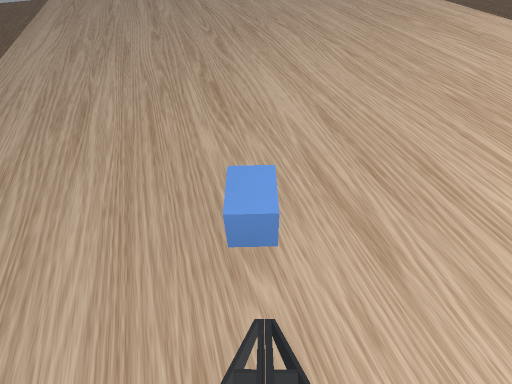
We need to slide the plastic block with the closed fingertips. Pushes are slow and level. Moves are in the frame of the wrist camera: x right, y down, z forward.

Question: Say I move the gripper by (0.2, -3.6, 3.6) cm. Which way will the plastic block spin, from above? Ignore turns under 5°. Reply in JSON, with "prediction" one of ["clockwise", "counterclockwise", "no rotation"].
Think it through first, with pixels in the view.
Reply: The push goes from (264, 326) to (265, 223).
In the view, it goes mostly up.
The center of mass is at (252, 205). Projected to the push's height, it's at (252, 213).
The push's line passes right of the center of mass.
Pushing up, right of the center of mass, turns it counterclockwise.
Answer: {"prediction": "counterclockwise"}
